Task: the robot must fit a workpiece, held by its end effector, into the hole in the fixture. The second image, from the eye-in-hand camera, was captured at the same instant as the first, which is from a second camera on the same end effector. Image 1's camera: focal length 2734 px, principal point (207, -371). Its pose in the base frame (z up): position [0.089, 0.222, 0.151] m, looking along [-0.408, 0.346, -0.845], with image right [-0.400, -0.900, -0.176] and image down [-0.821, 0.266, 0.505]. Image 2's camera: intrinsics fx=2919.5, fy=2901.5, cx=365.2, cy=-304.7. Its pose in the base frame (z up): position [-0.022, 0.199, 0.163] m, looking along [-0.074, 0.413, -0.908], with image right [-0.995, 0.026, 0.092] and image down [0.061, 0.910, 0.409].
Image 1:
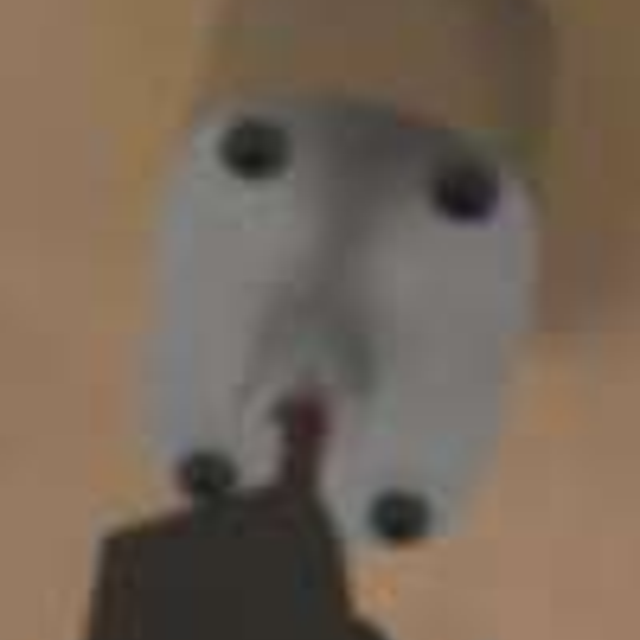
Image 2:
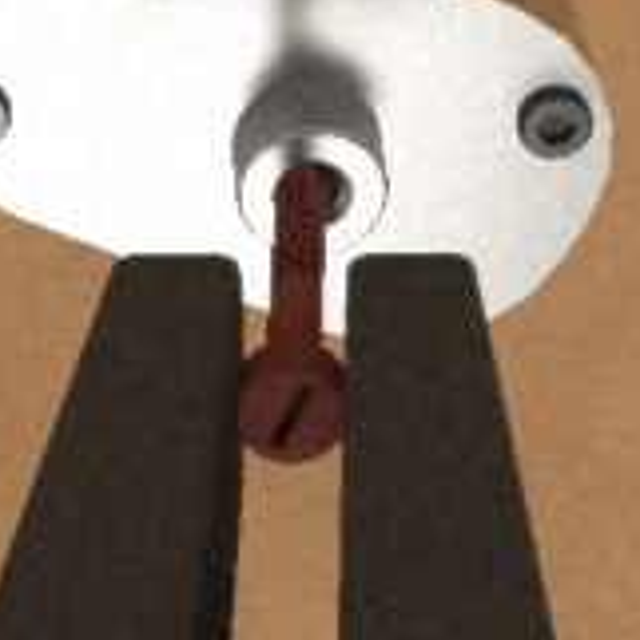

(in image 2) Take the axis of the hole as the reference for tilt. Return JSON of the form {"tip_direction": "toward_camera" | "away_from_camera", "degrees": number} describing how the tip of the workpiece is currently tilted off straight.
{"tip_direction": "away_from_camera", "degrees": 7}
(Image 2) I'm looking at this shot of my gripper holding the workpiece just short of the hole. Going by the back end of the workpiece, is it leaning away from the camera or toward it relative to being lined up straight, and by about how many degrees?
Toward the camera, 7°
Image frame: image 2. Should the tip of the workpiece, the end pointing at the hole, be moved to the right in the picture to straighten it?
No
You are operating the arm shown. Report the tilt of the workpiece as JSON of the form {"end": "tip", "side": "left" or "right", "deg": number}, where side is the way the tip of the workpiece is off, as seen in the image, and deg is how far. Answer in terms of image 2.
{"end": "tip", "side": "right", "deg": 5}
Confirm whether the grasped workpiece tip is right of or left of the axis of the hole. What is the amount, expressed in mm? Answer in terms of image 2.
Left, 0.6 mm
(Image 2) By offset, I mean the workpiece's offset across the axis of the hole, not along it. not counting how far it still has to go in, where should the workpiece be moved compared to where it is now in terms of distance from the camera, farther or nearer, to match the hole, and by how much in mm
farther, 0.8 mm
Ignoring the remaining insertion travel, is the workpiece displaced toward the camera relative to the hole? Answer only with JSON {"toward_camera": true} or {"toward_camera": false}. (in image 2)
{"toward_camera": true}
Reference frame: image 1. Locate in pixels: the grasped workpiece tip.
(304, 419)
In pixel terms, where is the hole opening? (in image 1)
(299, 424)
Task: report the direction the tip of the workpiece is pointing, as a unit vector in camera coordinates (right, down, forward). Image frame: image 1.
[0.11, -0.40, 0.91]
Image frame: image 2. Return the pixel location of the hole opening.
(312, 195)
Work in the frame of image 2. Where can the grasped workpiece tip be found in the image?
(301, 189)
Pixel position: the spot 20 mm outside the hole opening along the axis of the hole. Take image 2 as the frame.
(342, 419)
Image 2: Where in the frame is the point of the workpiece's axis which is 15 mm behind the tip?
(295, 325)
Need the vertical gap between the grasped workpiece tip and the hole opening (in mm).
0.3 mm
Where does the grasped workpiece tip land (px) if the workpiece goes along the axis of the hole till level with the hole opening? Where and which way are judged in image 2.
(300, 185)
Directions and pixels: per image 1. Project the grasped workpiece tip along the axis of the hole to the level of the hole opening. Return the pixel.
(305, 415)
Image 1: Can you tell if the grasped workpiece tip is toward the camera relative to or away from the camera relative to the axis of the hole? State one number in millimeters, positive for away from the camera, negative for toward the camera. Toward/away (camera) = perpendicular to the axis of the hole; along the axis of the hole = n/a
-0.9
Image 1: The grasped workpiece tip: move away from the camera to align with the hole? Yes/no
Yes
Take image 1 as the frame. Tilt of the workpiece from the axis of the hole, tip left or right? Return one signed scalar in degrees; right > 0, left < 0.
-3
